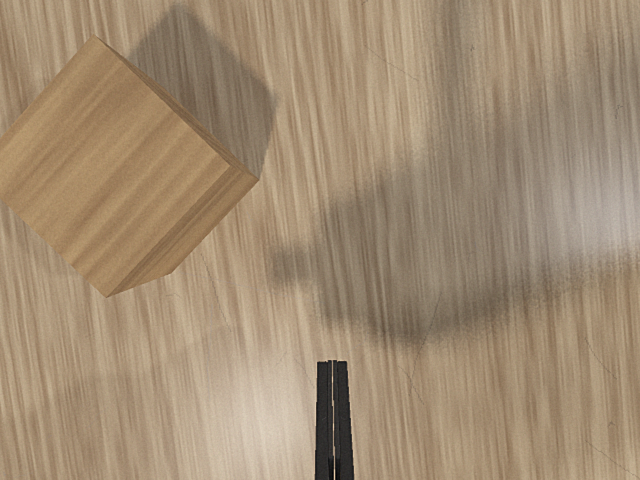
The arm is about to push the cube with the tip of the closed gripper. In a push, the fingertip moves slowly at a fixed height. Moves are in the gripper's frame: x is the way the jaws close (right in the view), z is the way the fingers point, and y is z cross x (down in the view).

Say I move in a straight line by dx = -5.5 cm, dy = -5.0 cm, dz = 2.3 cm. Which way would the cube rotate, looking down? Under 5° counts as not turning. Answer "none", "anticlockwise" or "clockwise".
none

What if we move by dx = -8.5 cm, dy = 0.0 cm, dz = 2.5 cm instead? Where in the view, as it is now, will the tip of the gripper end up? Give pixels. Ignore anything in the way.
[105, 332]

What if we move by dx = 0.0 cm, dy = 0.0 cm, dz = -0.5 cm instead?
[332, 391]

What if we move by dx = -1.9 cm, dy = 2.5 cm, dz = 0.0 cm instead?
[278, 432]
